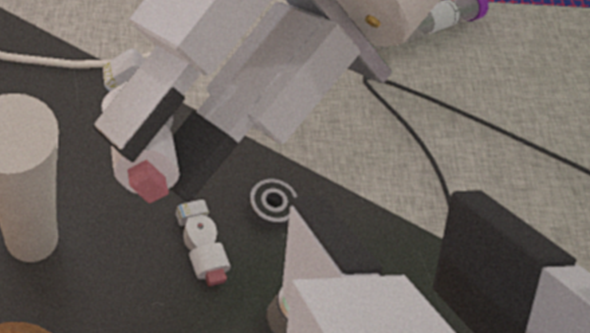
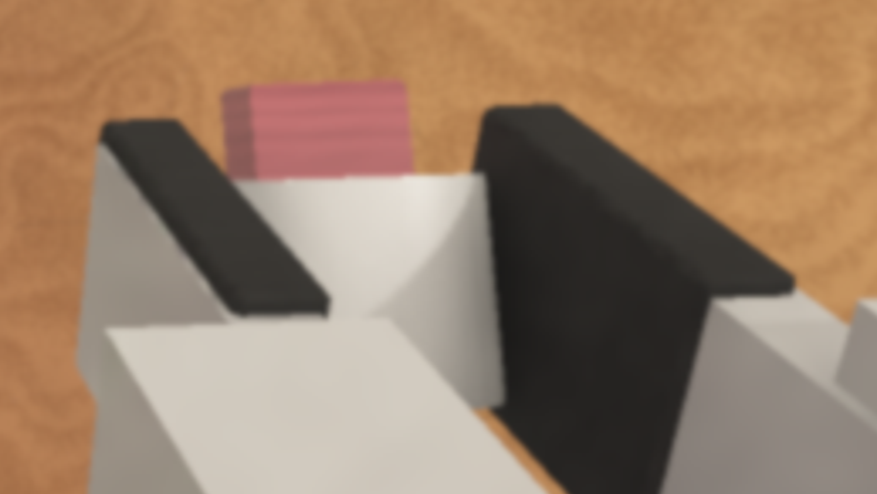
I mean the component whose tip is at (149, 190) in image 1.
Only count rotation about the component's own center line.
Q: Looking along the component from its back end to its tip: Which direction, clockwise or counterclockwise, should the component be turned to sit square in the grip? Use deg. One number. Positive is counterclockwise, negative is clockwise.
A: -6
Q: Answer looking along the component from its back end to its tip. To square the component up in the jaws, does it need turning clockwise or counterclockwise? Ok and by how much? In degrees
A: Clockwise, 6°
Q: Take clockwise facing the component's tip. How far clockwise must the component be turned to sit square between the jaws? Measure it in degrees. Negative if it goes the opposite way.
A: -6
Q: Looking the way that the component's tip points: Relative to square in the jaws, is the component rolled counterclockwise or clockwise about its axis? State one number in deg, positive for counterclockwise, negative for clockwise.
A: +6
